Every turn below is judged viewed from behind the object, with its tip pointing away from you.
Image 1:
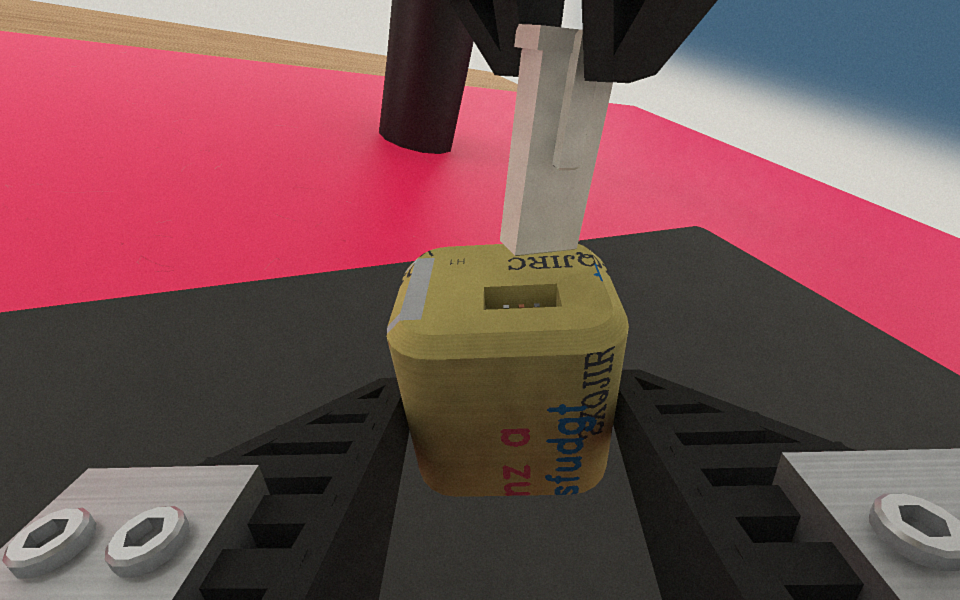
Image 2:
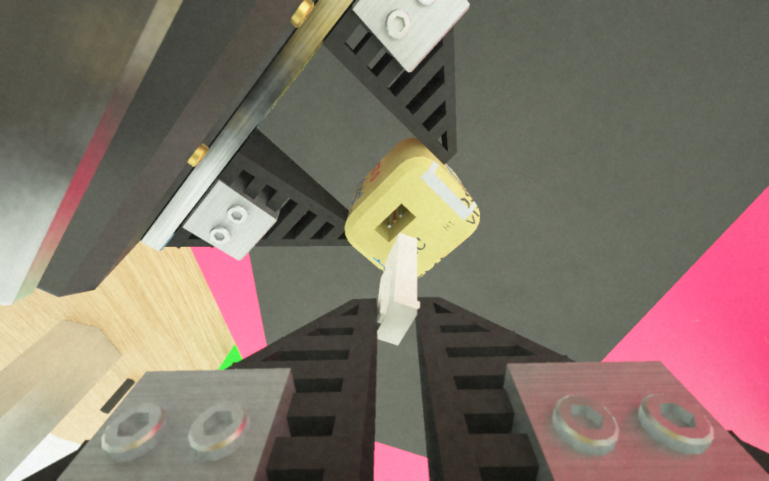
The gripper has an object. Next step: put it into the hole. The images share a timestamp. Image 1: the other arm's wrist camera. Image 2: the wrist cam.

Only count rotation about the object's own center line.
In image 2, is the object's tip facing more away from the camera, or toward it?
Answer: away

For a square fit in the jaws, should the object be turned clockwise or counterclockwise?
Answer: counterclockwise

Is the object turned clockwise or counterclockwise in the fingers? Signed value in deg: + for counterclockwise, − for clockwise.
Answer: -23
